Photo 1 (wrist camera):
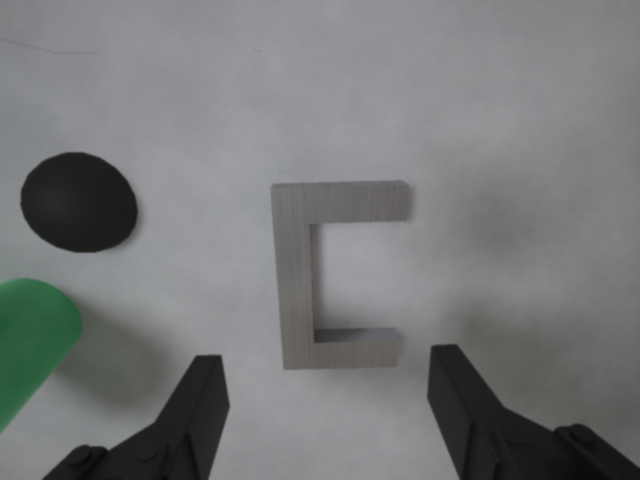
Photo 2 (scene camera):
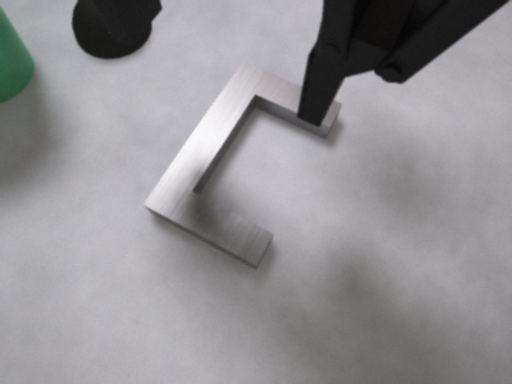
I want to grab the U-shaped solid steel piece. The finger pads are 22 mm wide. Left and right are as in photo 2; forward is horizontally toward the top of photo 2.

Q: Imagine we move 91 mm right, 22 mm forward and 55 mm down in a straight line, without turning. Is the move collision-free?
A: Yes
